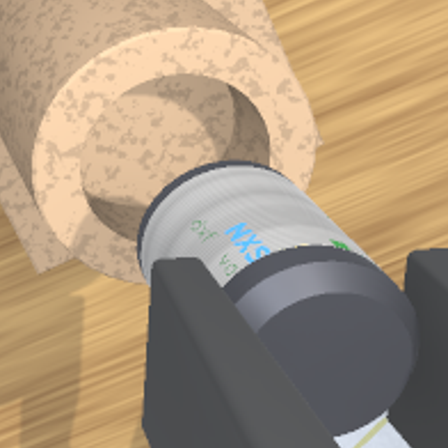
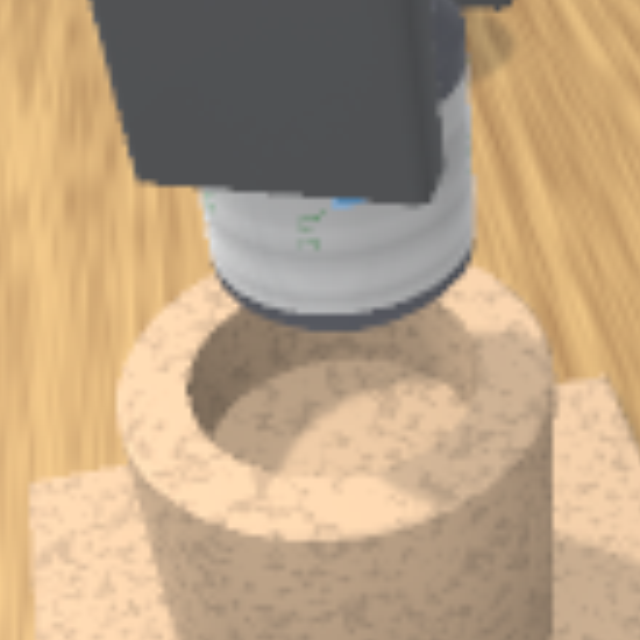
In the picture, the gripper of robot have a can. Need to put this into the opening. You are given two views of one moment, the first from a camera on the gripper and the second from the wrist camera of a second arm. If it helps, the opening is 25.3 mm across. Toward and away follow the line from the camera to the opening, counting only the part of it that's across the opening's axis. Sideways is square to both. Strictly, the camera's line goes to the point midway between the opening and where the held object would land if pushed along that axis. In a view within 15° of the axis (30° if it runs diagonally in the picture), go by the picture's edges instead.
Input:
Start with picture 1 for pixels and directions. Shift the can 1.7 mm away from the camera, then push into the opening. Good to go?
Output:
Not yet. That move goes the wrong way. Move the can 1.7 mm towards the camera. Then guide it straight in.
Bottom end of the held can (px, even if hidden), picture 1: [215, 229]
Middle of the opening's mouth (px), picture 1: [174, 162]
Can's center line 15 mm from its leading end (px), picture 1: [281, 311]
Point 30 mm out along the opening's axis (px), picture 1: [298, 312]
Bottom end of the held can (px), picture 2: [345, 264]
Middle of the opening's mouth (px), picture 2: [333, 371]
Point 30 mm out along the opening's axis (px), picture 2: [296, 69]
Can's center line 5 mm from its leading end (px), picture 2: [340, 213]
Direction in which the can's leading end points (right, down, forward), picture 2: [0.05, 0.72, 0.69]
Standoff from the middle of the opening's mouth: 12.0 mm
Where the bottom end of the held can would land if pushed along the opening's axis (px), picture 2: [357, 374]
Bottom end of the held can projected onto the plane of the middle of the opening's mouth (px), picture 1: [173, 176]
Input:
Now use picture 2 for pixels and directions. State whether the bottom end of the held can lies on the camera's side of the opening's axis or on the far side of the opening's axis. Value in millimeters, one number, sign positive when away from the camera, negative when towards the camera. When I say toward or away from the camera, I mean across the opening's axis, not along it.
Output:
-0.8
